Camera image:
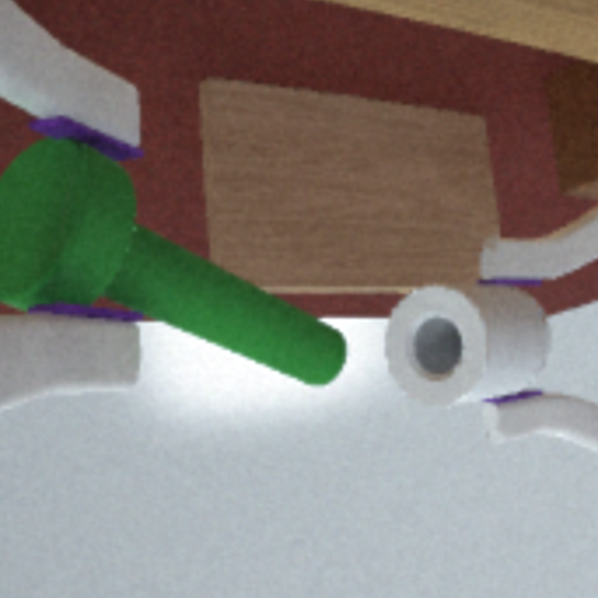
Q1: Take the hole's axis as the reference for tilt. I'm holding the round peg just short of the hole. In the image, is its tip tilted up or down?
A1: Down
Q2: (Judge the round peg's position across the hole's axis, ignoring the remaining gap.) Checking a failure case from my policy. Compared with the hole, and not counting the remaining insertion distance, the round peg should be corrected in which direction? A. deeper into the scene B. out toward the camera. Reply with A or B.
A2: B
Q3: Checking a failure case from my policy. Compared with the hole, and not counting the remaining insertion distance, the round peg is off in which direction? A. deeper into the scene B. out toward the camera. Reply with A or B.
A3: A
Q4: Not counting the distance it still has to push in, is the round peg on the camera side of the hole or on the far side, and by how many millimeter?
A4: On the far side, 1.9 mm.
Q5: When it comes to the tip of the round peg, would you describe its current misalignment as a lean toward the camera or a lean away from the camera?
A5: Away
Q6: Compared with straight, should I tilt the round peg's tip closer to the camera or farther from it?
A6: Closer to the camera.
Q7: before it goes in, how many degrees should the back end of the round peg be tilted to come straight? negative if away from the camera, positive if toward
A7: -3°
